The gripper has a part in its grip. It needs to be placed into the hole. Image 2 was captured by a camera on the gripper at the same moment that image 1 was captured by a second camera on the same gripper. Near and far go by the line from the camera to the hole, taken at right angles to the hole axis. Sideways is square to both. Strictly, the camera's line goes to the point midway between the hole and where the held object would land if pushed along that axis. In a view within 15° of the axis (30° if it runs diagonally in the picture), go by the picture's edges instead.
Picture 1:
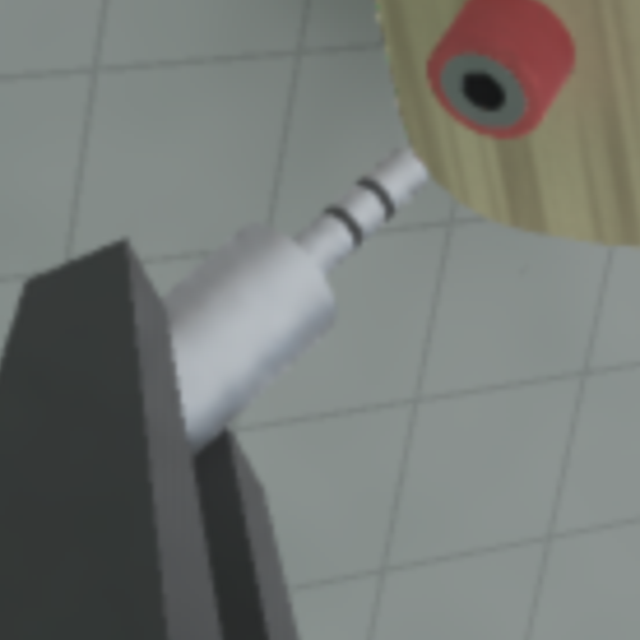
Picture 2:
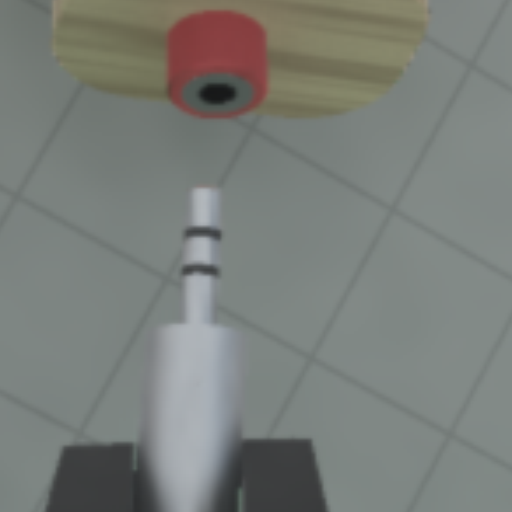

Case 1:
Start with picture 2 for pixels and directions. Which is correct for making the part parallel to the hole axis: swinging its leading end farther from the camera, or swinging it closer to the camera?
farther

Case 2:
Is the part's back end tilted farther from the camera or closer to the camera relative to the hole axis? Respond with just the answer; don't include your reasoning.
farther

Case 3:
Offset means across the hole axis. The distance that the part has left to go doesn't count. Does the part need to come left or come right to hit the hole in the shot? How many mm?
Right, 1.3 mm

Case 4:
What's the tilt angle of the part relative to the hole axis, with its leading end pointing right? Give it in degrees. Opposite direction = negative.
4

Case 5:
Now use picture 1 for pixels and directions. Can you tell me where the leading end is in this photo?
(413, 164)

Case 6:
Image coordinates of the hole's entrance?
(483, 90)

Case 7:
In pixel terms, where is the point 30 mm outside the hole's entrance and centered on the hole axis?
(304, 362)

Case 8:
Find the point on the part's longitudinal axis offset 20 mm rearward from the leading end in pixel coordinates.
(227, 331)

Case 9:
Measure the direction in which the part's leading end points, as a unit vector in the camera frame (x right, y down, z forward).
[0.64, -0.46, 0.61]

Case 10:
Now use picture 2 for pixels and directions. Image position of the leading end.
(205, 188)

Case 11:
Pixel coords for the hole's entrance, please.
(217, 93)

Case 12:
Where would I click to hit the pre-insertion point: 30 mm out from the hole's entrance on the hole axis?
(222, 375)

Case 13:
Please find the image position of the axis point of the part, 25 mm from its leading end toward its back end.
(189, 458)

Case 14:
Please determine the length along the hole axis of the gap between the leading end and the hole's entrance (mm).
10.5 mm

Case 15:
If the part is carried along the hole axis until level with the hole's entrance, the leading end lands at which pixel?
(204, 96)

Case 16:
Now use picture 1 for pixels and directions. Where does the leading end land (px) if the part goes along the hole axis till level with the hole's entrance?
(471, 77)
